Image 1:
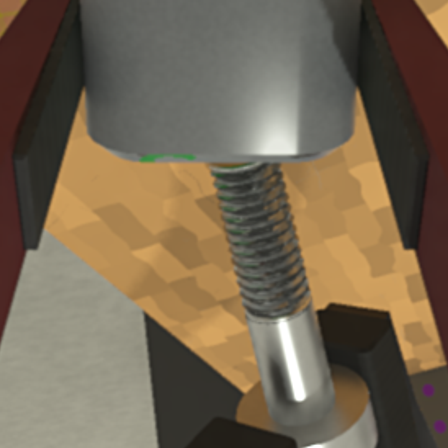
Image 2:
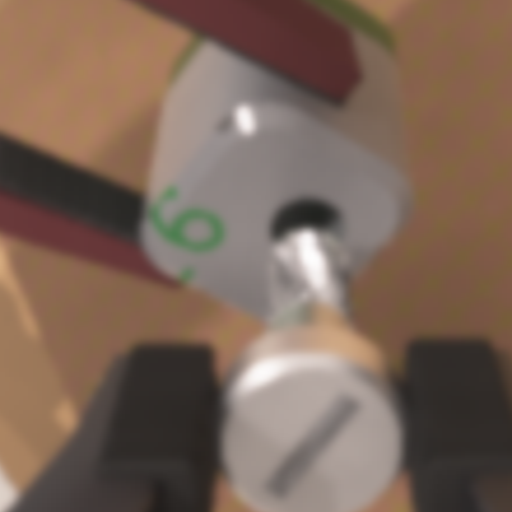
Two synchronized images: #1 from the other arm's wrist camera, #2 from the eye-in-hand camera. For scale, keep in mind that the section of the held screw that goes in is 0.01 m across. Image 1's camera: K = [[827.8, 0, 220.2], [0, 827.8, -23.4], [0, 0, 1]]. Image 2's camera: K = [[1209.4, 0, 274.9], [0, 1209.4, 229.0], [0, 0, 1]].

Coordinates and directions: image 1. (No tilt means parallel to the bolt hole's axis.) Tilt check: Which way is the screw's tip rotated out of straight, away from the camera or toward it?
The tip is rotated 9° away from the camera.

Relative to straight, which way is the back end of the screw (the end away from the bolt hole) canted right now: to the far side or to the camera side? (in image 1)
Camera side

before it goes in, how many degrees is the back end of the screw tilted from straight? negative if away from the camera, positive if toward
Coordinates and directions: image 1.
+9°

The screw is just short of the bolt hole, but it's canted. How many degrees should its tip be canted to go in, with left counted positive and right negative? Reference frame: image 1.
-13°

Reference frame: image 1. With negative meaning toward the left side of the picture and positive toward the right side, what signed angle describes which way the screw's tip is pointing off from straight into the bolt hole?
-13°
